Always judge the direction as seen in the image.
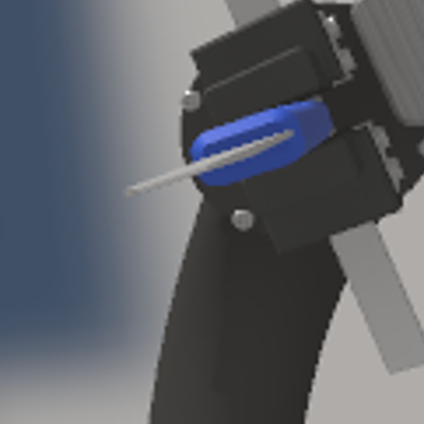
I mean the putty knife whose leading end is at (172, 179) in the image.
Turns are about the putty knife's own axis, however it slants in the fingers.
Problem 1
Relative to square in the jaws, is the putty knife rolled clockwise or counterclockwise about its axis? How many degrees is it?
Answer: clockwise, 5°
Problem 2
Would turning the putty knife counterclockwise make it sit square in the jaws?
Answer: yes
